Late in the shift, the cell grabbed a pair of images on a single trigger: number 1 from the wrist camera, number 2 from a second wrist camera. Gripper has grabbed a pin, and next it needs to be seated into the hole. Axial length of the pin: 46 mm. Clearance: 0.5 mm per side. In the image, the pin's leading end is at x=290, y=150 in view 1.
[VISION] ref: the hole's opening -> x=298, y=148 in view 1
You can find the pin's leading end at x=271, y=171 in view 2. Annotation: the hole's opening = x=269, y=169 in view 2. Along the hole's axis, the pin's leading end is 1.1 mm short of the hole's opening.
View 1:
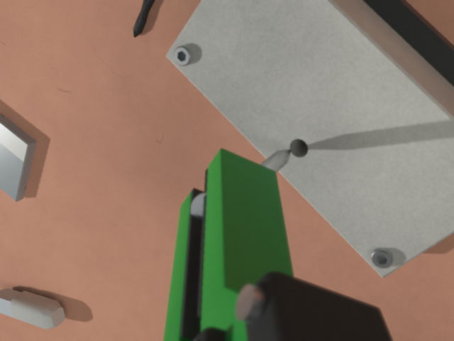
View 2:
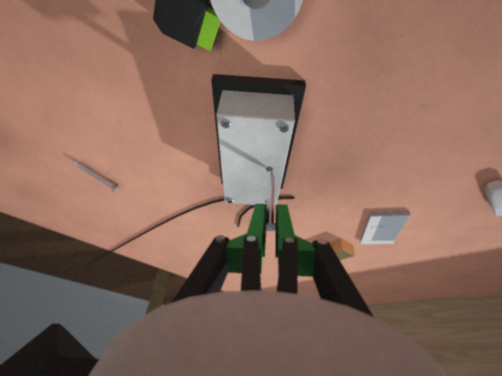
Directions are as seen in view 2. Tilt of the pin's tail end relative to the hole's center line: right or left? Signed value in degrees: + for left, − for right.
0
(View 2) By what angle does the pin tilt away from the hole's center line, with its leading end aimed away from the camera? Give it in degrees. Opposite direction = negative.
-1
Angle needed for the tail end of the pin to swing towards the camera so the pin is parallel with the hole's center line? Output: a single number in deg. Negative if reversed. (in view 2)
1
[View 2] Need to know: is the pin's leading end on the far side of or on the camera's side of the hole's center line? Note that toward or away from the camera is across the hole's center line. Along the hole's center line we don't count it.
far side
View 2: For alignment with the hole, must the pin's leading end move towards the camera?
yes
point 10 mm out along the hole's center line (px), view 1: x=286, y=159
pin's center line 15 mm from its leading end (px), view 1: x=269, y=167
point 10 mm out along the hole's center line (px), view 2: x=269, y=179
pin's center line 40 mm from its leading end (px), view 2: x=270, y=218
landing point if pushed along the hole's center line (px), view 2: x=271, y=170
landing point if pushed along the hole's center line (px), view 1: x=291, y=149
